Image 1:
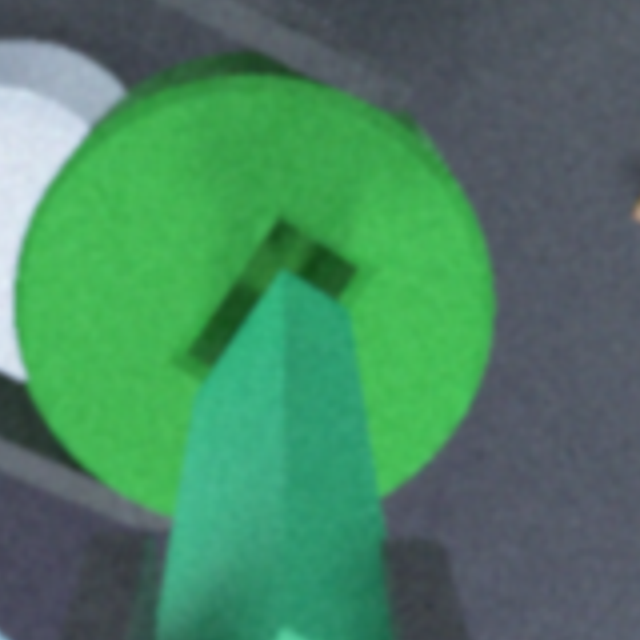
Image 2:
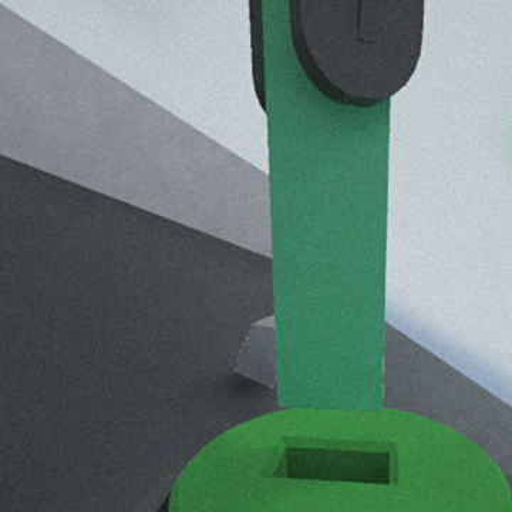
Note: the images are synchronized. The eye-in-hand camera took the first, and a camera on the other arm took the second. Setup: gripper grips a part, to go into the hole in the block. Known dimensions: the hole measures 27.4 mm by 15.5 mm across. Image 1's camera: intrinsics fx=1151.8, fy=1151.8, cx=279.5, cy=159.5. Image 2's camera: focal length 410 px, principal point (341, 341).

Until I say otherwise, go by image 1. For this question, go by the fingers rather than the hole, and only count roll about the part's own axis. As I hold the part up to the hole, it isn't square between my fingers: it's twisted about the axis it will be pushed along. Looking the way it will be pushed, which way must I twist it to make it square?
Counterclockwise
